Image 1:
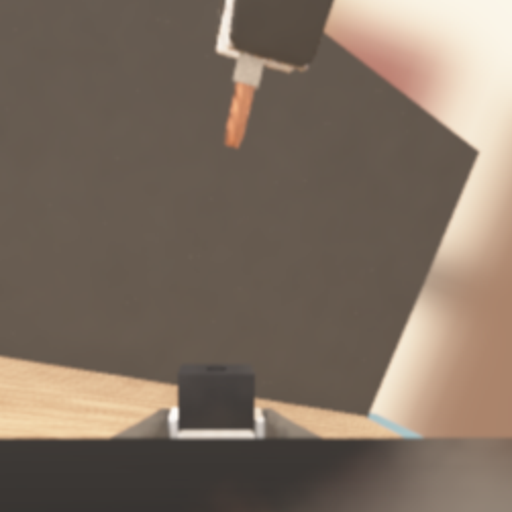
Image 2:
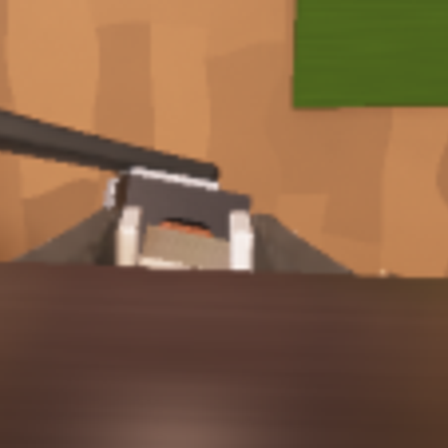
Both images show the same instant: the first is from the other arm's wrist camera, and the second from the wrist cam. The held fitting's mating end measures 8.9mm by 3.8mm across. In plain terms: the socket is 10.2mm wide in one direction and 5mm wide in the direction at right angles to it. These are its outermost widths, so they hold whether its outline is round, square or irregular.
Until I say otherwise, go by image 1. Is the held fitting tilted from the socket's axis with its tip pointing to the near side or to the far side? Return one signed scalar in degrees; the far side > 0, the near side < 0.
+12
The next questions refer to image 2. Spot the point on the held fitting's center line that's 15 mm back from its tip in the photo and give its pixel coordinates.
(184, 255)
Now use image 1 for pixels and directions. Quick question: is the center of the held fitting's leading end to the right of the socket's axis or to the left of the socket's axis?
right
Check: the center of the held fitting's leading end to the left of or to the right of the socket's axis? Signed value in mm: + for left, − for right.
-4
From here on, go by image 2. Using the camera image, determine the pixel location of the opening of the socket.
(184, 233)
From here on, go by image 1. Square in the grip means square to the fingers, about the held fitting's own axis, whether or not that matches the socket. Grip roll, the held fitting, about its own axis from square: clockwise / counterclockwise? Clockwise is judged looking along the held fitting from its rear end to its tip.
clockwise
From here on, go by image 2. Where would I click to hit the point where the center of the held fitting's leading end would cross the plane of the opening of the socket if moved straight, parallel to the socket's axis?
(120, 241)
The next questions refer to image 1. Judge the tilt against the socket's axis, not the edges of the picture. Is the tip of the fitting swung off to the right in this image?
No.
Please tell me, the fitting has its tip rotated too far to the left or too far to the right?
Too far to the left.
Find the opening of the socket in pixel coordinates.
(216, 368)
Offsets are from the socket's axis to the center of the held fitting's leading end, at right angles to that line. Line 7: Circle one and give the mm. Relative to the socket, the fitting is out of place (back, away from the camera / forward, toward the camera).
Forward, toward the camera, 11 mm
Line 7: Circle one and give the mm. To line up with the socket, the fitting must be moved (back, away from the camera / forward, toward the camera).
Back, away from the camera, 11 mm
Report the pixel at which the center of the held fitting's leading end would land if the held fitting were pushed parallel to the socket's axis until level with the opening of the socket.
(231, 374)
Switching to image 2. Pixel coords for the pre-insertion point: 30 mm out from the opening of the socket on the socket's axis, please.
(227, 229)
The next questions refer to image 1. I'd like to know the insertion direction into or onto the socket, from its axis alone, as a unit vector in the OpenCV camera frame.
[0.00, 0.98, 0.20]
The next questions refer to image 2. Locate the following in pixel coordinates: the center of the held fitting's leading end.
(185, 236)
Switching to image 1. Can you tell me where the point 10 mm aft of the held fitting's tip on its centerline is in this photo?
(243, 96)
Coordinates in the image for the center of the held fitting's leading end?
(231, 145)
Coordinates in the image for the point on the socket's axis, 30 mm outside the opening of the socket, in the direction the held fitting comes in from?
(216, 241)
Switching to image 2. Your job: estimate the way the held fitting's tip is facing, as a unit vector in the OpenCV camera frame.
[0.00, -0.20, 0.98]
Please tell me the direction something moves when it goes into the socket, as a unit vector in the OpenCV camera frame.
[-0.24, -0.01, 0.97]
